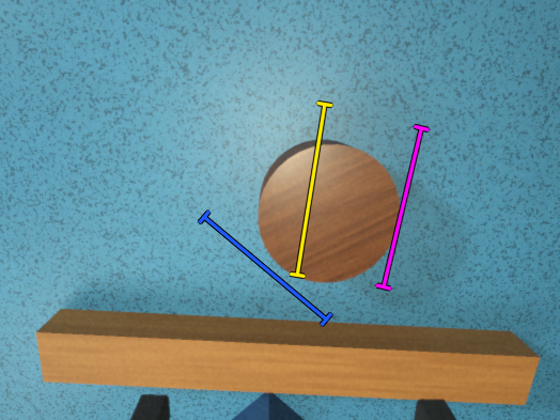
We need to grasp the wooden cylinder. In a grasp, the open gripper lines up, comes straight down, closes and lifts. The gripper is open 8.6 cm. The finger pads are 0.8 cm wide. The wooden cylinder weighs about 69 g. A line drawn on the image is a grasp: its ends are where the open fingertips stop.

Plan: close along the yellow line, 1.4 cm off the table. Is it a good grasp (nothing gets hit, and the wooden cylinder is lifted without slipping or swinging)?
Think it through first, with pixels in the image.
Open fingertips: (297, 275) and (324, 104)
Way in: clear.
The fingers overlap it by 2.1 cm from their tips.
Width at the pads: 6.3 cm
Once gripped, the pads press on it about 5° from head-on.
Weight: about 69 g
Center of mass: (323, 209), 0.7 cm horizontally from the middle of where it's gripped
The pads can hold that.
Answer: Yes
